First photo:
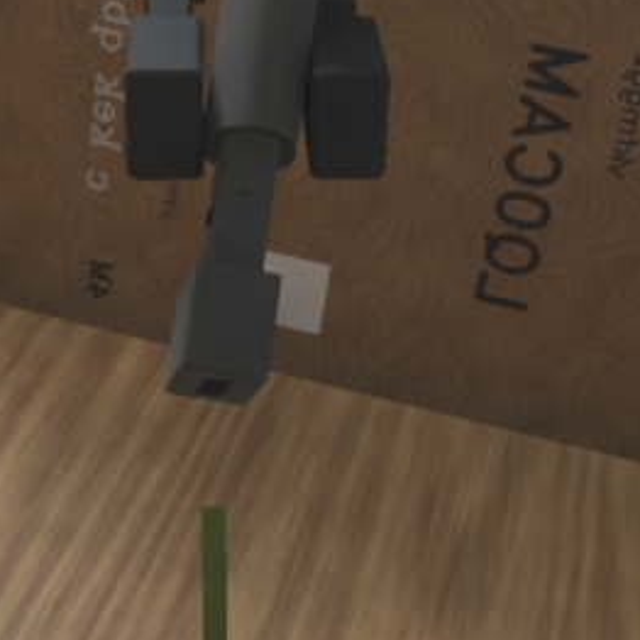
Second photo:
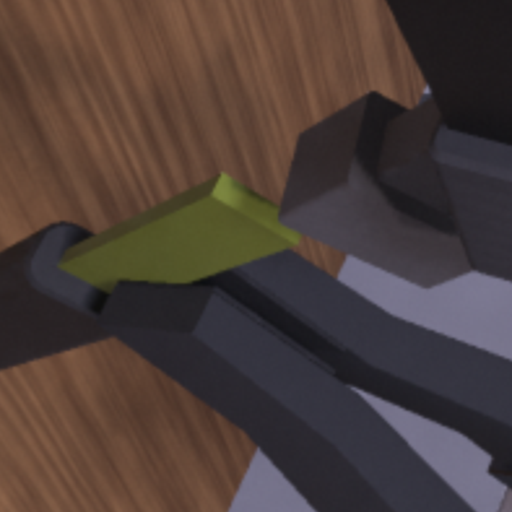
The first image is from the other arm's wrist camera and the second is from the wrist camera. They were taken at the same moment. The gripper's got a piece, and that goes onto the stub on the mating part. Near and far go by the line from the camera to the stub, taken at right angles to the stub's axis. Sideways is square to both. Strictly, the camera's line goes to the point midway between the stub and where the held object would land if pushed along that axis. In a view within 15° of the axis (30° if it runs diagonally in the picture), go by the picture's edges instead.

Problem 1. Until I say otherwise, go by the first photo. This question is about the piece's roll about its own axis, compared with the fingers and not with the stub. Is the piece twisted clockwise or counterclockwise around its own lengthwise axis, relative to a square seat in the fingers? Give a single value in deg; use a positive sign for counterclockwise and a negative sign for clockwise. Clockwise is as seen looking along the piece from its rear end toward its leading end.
+8
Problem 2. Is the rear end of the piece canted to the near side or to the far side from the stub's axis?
Near side
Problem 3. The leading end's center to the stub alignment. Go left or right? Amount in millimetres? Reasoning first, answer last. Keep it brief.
Leading end at (213, 387), stub at (214, 513)
Gap along the axis ≈ 12.4 mm
Pushed straight on, it lands at (214, 506)
Its miss has a component of 0.1 px right
Scale that way ≈ 9.71 px/mm
Offset = 0.1 / 9.71 = 0.0 mm
Final answer: 0.0 mm
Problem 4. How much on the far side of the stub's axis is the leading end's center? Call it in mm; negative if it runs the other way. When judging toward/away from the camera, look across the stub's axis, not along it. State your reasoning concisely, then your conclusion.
The first photo: leading end at (213, 387), stub at (214, 513)
The second photo: leading end at (365, 213), stub at (260, 209)
Let g be the gap along the axis, d the offset away from the first photo's camera, and s the offset to the right in the first photo
s ≈ 0.0 mm
In the first photo it looks 13.0 mm out along the axis: 0.99 g - 0.15 d = 13.0
In the second photo it looks 3.8 mm across the axis (down is positive): -0.79 d - 0.61 s = 3.8
Solving: g = 12.4 mm, d = -4.8 mm
Final answer: -4.8
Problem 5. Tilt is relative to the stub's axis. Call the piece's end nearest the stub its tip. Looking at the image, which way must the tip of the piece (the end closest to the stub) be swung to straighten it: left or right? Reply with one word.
right
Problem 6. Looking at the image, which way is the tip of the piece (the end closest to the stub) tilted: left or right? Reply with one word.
left
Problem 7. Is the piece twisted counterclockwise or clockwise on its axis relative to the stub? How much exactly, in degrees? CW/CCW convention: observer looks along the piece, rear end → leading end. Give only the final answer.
Counterclockwise, 8 degrees
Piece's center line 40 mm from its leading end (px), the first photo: (264, 33)
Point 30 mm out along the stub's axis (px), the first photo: (213, 241)
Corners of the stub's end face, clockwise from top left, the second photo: (222, 172), (307, 223), (297, 245), (210, 195)
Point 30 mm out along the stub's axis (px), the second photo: (420, 143)
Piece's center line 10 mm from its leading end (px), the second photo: (431, 181)
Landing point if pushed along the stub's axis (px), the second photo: (304, 235)
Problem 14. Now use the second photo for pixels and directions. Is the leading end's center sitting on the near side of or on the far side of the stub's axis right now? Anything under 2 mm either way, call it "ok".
Far side
